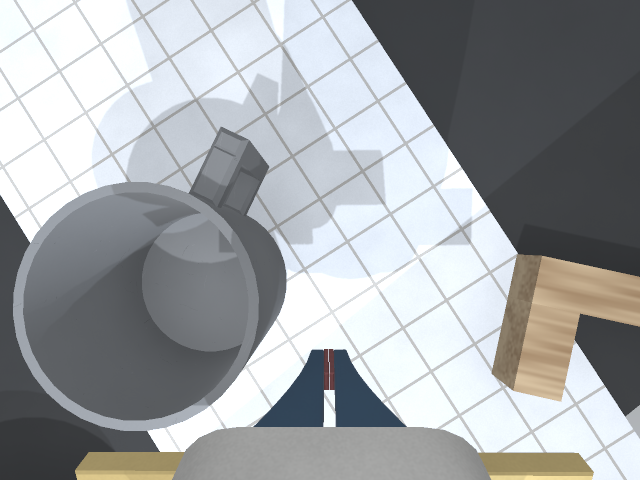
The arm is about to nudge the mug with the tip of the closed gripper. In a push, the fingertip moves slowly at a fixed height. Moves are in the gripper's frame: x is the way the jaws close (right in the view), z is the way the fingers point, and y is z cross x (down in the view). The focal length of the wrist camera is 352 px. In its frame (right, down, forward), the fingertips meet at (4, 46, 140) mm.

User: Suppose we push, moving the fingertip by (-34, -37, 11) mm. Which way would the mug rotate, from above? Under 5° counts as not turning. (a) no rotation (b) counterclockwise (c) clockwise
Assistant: b
